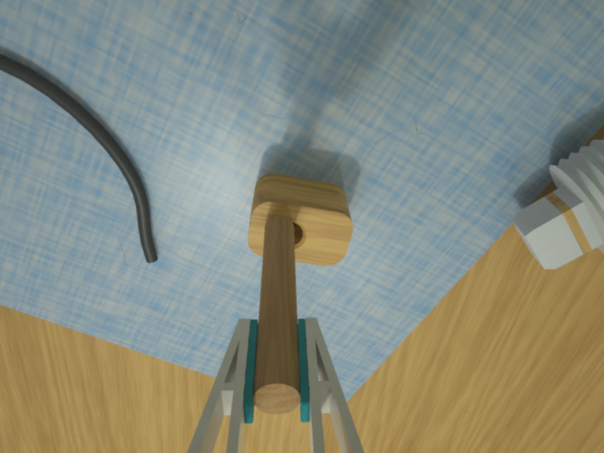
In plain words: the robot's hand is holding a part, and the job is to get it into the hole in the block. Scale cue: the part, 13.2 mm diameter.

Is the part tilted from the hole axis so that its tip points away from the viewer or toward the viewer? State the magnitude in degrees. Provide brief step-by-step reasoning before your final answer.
If it were straight, the part would be seen about 32° from end-on
It's seen about 32° from end-on
Its tail end leans 32 - 32 = 0°
Answer: 0°

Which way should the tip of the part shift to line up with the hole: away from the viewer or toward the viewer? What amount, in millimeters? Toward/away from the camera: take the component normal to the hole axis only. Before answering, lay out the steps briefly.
Tip at [279, 228], hole at [288, 235]
Gap along the axis ≈ 3.1 mm
Pushed straight in, it lands at [279, 224]
Its miss has a component of 11.0 px toward the viewer
Scale that way ≈ 1.85 px/mm
Offset = 11.0 / 1.85 = 5.9 mm
Answer: 5.9 mm away

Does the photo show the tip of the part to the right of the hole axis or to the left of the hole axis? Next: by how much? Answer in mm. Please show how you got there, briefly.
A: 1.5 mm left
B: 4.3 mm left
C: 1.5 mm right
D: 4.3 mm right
Tip at [279, 228], hole at [288, 235]
Gap along the axis ≈ 3.1 mm
Pushed straight in, it lands at [279, 224]
Its miss has a component of 9.4 px to the left
Scale that way ≈ 2.18 px/mm
Offset = 9.4 / 2.18 = 4.3 mm
Answer: B

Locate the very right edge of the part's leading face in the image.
[293, 228]

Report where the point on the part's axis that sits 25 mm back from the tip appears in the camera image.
[278, 260]

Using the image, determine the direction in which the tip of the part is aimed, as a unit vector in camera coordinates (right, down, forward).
[-0.04, -0.52, 0.85]

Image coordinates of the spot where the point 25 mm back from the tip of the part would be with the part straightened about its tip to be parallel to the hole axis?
[278, 260]
